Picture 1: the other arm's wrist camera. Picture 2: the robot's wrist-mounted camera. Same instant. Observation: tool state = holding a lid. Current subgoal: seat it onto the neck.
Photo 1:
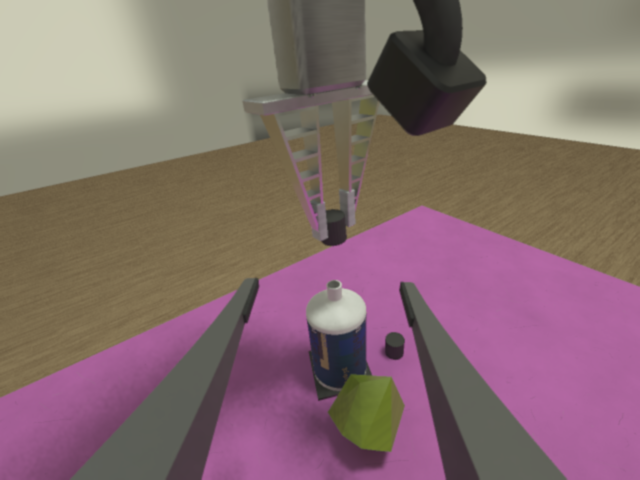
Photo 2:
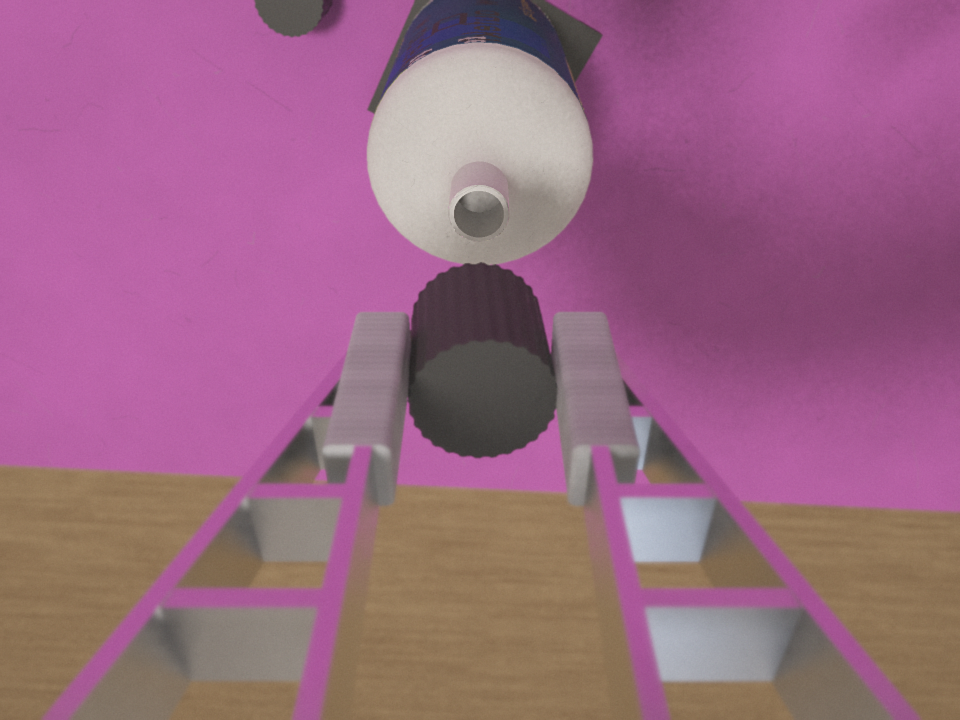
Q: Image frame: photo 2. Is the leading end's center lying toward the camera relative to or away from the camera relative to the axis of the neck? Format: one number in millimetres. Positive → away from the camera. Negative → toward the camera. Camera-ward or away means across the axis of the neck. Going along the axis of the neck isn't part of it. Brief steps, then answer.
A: Photo 2: leading end at (476, 319), neck at (478, 214)
Photo 1: leading end at (333, 238), neck at (334, 284)
Let g be the gap along the axis, d the offset away from photo 2's camera, and s the offset to the right in photo 2
s ≈ -0.1 mm
In photo 2 it looks 15.3 mm out along the axis: 0.42 g + 0.91 d = 15.3
In photo 1 it looks 32.9 mm out along the axis: 0.78 g + 0.5 d - 0.38 s = 32.9
Solving: g = 44.5 mm, d = -3.7 mm
=> -3.7

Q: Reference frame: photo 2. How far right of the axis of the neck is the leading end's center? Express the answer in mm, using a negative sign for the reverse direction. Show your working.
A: Leading end at (476, 319), neck at (478, 214)
Gap along the axis ≈ 44.7 mm
Pushed straight on, it lands at (478, 196)
Its miss has a component of 0.6 px left
Scale that way ≈ 5.05 px/mm
Offset = 0.6 / 5.05 = 0.1 mm
=> -0.1

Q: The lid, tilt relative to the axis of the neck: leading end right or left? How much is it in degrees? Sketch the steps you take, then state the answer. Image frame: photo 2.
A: Leading end at (476, 319)
10 mm back along its center line: (479, 359)
If it were straight, that would be at (475, 359)
The difference has a component of 4.3 px right
At about 7.31 px/mm, that's 4.3 / 7.31 = 0.6 mm
Its rear end leans asin(0.6 / 10) = 3° that way, so its leading end points left
=> 3° left
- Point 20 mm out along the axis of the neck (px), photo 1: (332, 264)
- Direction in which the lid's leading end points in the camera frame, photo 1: [0.10, 0.83, 0.55]
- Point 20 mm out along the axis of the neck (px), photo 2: (478, 262)
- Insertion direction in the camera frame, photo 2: [0.00, -0.59, 0.81]
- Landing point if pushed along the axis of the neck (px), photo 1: (337, 286)

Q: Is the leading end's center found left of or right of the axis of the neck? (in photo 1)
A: Right

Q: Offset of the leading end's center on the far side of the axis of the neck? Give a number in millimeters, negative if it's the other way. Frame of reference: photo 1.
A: -2.9

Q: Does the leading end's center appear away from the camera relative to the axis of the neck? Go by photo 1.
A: No
